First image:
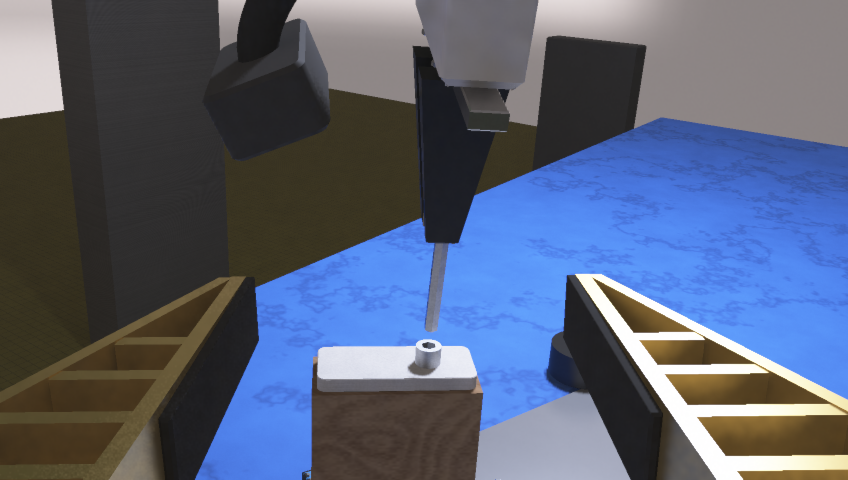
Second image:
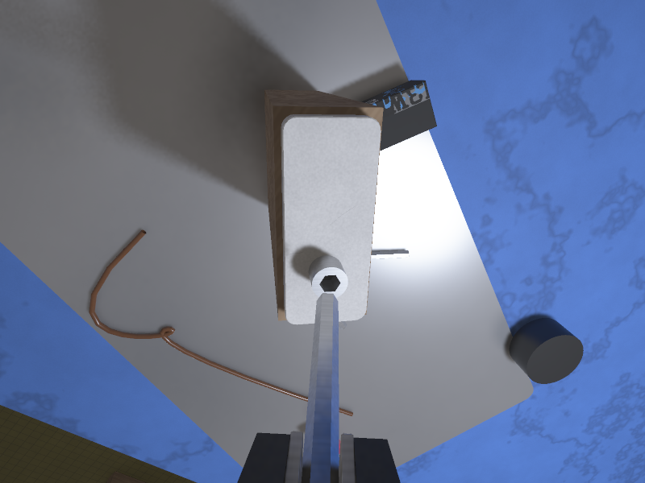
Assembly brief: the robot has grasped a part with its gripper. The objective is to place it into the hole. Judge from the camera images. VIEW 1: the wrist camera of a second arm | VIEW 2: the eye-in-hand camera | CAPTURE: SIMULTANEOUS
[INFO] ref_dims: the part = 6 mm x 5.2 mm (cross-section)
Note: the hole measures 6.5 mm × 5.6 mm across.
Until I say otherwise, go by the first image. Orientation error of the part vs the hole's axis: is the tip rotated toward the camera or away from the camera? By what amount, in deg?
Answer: away, 11°
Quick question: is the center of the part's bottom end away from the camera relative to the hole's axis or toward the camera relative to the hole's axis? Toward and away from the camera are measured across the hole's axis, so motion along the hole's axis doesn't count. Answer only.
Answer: toward
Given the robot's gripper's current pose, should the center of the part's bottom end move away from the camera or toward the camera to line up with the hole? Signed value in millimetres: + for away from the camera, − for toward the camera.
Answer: 2.3
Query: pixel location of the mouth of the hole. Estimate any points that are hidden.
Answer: (428, 345)
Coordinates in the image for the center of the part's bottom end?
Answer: (430, 328)
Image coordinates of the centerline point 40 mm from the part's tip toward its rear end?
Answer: (440, 248)
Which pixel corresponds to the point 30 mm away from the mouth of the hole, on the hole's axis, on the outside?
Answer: (432, 281)
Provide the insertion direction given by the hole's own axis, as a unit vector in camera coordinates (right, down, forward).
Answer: [-0.05, 0.93, 0.35]
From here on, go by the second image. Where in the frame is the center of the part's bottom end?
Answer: (327, 300)
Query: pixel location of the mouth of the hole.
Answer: (330, 283)
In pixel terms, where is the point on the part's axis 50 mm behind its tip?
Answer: (320, 476)
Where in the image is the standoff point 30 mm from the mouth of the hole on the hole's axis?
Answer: (353, 348)
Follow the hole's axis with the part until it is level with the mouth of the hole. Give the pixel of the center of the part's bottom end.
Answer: (322, 284)
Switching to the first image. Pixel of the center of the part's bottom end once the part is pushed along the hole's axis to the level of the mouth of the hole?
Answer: (429, 348)
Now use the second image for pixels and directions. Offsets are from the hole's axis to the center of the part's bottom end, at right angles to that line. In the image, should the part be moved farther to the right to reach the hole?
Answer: Yes
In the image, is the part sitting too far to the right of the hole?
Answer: No
